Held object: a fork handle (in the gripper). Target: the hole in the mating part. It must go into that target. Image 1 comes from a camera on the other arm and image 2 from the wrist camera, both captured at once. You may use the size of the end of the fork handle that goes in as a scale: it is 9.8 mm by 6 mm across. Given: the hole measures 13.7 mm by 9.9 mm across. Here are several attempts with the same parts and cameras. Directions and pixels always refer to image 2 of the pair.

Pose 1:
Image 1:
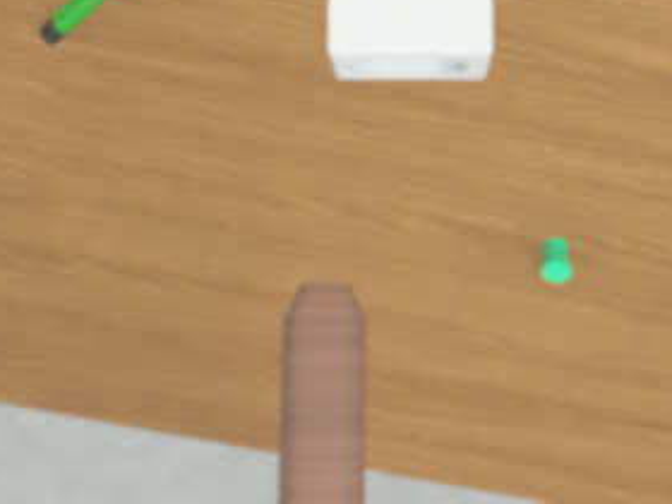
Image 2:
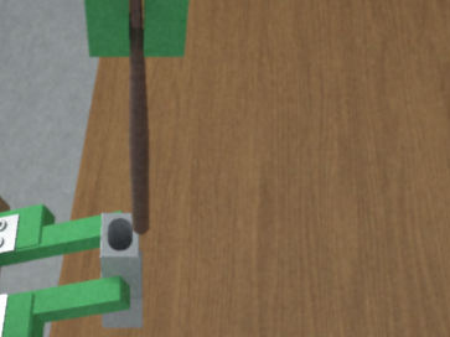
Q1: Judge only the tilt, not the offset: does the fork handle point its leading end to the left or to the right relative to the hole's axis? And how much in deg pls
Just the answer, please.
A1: Right, 0.9°
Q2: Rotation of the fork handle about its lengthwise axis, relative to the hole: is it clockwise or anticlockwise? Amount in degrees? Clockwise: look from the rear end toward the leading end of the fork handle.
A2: 0.0°
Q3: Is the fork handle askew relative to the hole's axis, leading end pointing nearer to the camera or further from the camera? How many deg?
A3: Nearer, 0.2°
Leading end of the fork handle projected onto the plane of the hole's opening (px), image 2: (140, 259)
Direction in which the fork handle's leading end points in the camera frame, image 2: [0.01, 0.71, 0.71]

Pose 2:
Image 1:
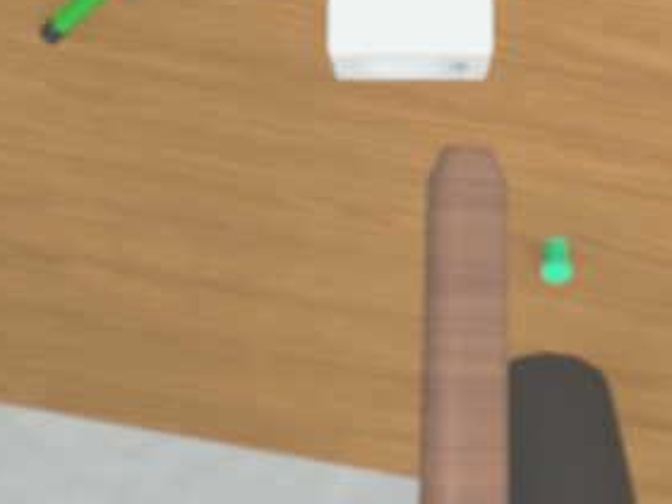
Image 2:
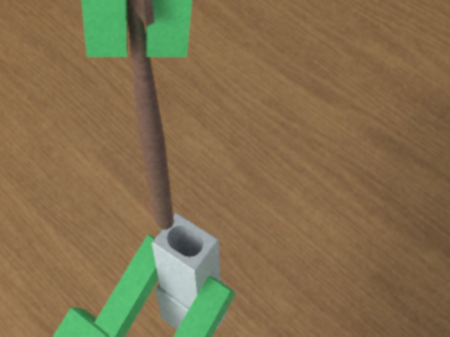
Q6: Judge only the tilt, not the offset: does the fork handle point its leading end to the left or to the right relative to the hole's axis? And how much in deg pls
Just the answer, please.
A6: Left, 0.6°
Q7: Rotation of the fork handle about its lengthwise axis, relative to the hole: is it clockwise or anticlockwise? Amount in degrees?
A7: Clockwise, 26.1°
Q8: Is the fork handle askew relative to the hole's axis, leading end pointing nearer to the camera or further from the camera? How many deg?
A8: Further, 1.8°
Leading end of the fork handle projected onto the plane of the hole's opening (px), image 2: (165, 236)
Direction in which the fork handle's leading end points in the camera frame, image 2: [0.09, 0.69, 0.72]
